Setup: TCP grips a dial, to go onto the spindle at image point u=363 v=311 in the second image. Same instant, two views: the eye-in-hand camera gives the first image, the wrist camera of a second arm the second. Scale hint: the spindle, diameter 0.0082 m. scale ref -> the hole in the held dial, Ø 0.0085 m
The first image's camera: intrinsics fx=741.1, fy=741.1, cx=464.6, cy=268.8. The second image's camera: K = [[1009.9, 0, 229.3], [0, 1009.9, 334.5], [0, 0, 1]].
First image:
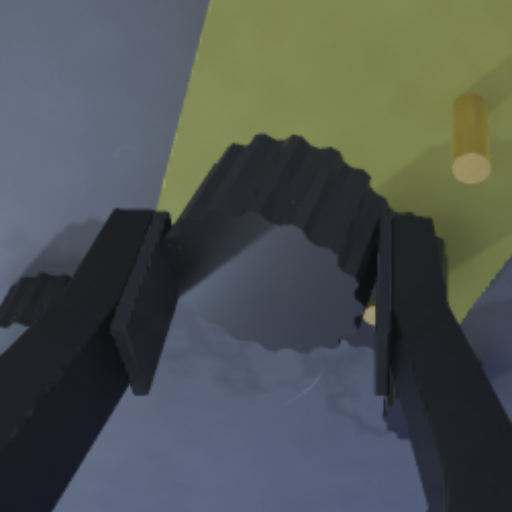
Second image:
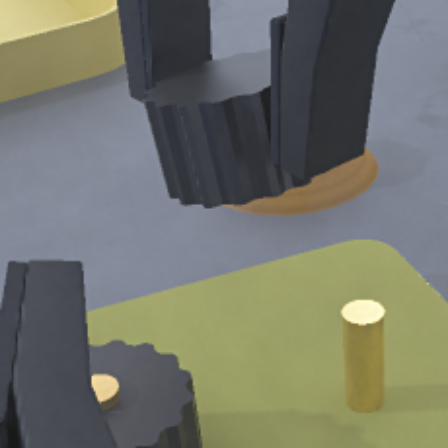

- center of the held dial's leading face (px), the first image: (302, 211)
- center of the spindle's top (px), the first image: (471, 168)
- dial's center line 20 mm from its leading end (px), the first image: (264, 287)
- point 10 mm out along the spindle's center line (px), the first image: (472, 199)
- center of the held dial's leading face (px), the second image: (251, 172)
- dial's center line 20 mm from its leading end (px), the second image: (230, 77)
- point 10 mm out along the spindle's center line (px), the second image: (361, 268)
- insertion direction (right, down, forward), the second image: [0.10, 0.80, 0.59]
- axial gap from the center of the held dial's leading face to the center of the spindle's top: 19 mm
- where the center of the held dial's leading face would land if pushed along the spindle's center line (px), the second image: (258, 249)
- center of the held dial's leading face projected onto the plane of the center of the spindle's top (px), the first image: (314, 151)

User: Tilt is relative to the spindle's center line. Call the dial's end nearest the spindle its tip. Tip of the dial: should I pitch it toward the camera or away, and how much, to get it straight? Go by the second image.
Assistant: Away, 7.9°

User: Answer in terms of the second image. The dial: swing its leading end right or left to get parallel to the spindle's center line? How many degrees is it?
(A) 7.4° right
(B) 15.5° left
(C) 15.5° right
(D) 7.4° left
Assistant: D

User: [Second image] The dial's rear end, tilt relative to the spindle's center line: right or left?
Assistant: left

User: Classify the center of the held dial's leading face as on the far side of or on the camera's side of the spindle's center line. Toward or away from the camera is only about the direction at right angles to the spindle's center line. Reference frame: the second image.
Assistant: far side

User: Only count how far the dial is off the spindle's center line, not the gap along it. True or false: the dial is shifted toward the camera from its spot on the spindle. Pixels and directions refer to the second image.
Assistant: False
